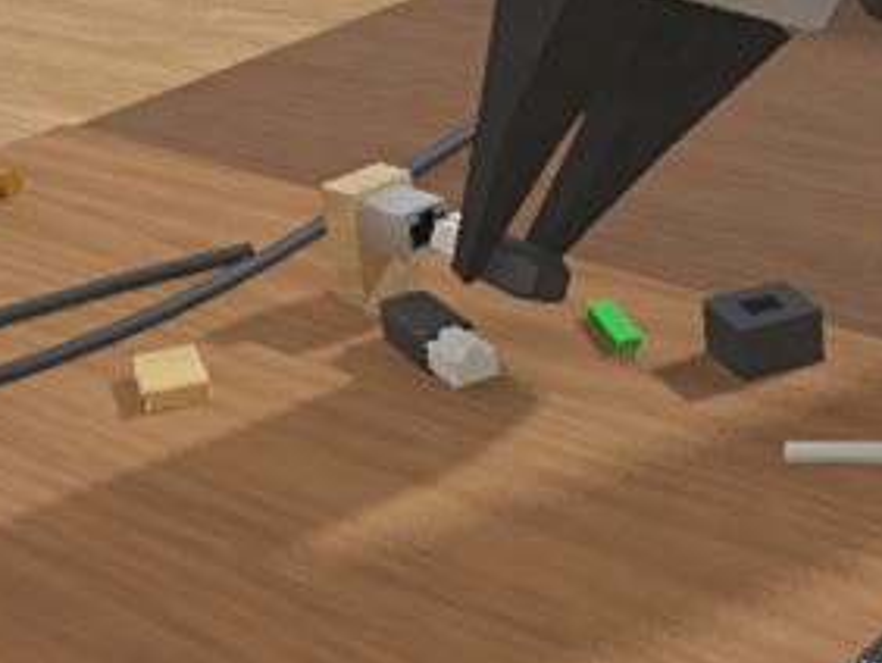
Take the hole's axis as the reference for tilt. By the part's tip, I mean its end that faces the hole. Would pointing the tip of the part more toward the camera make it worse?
No

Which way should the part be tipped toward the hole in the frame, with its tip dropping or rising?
dropping

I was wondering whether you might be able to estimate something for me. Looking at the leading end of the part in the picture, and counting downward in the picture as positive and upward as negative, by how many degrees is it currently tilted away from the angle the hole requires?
-5°

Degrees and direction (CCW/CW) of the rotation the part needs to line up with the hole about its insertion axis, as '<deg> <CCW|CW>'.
25 CCW

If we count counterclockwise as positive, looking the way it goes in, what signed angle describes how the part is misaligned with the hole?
-25°

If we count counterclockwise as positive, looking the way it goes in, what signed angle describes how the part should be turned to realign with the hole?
25°
